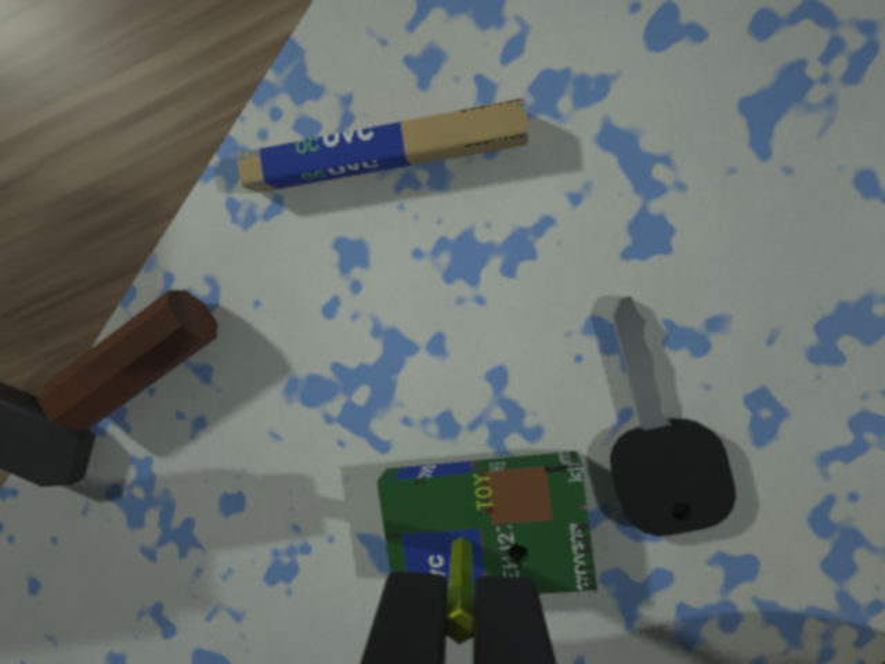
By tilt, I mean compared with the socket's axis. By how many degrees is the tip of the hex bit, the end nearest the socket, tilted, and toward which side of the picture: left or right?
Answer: 4° to the left
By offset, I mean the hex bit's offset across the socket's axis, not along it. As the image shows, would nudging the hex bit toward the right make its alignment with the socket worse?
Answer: No
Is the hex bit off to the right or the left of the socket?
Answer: It's off to the left.
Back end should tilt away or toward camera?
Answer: away
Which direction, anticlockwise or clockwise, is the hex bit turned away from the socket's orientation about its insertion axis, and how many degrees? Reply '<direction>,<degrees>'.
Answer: clockwise,9
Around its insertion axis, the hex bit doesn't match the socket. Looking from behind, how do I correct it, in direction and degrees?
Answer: Counter-clockwise by 9°
